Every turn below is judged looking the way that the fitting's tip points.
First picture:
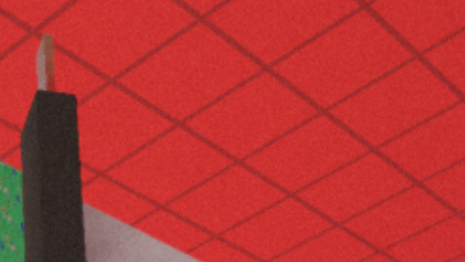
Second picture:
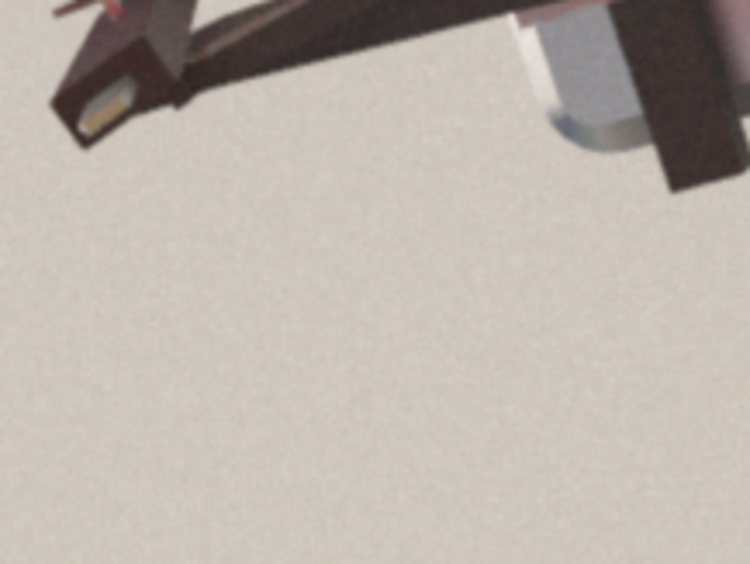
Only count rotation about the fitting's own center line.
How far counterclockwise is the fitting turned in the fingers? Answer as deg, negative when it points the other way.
-14
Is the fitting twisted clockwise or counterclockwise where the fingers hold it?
clockwise
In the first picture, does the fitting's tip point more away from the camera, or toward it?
away
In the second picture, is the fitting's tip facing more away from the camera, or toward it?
toward
